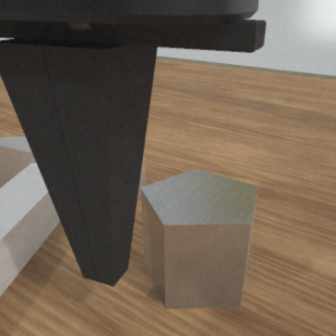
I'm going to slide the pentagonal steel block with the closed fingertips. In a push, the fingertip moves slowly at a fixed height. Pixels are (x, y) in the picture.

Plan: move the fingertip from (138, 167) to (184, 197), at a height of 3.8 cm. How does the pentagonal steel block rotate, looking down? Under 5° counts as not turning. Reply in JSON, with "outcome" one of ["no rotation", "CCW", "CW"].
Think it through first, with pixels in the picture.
In the picture, it goes mostly right.
The center of mass is at (199, 237). Projected to the push's height, it's at (201, 207).
The push's line passes through the center of mass.
Pushing right, through the center of mass, slides it with almost no turn.
Answer: {"outcome": "no rotation"}
